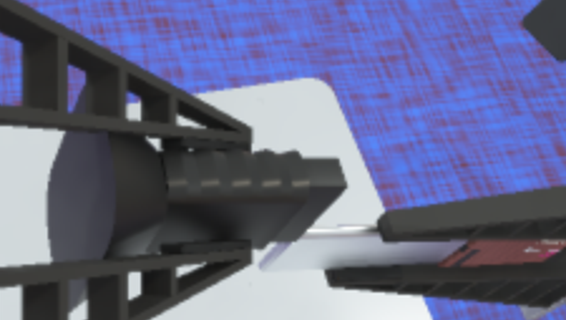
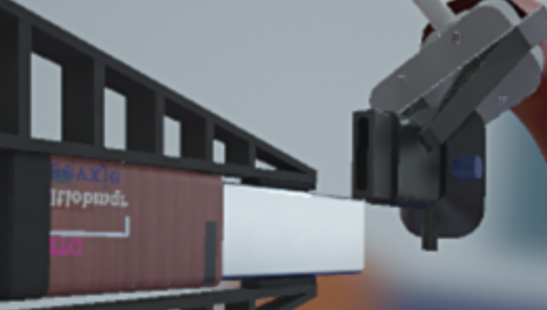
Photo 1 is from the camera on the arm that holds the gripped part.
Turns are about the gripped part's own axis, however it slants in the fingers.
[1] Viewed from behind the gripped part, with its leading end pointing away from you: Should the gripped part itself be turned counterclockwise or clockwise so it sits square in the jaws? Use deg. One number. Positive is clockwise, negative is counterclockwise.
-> 30
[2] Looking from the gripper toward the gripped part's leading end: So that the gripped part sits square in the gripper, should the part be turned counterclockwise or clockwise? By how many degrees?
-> 30° clockwise
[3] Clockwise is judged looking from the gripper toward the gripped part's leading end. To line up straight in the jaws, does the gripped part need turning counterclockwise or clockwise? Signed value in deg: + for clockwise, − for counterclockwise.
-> 30
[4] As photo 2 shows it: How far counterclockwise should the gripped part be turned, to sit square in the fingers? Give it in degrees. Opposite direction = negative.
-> 30
